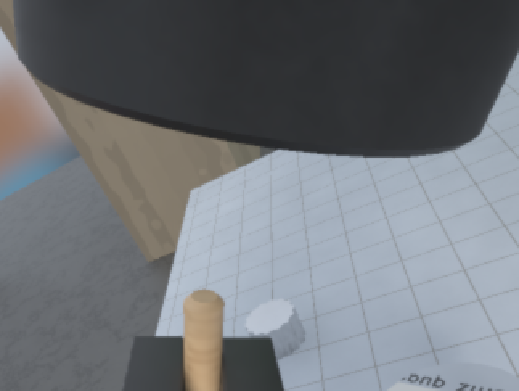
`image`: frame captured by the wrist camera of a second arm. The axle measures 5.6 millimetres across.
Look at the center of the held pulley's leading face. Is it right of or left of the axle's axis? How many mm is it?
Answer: 4.1 mm right
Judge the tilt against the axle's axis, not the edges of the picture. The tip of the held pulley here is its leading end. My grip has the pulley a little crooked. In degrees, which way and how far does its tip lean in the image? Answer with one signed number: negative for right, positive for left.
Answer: 7°
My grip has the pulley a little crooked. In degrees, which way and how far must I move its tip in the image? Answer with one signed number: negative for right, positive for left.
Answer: -7°
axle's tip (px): x=204, y=295
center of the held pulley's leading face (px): x=248, y=86
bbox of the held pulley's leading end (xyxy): [20, 42, 476, 161]
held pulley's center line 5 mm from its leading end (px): x=259, y=26
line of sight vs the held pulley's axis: 81°
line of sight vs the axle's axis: 60°
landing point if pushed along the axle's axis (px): x=234, y=296
